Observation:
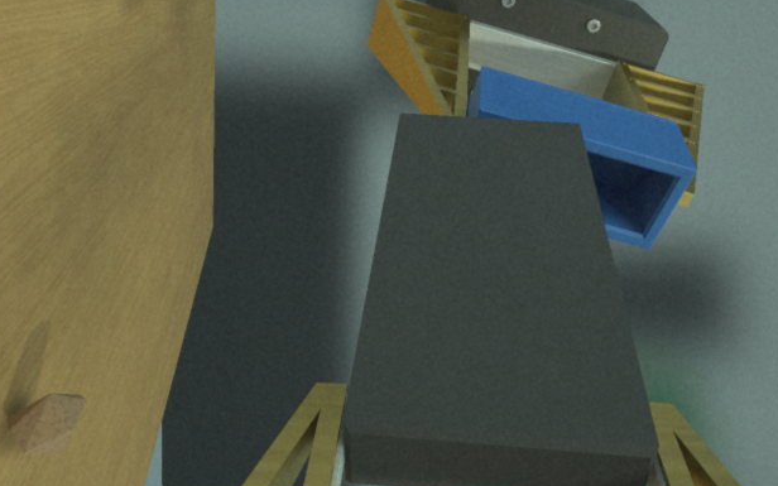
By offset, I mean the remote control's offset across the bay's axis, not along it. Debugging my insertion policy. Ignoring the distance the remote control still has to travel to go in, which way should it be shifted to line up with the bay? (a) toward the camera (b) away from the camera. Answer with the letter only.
b
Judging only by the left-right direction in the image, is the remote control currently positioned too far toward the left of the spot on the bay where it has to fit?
Yes
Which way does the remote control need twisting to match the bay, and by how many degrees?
Clockwise, 13.5°
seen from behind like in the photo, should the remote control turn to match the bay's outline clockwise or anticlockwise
clockwise
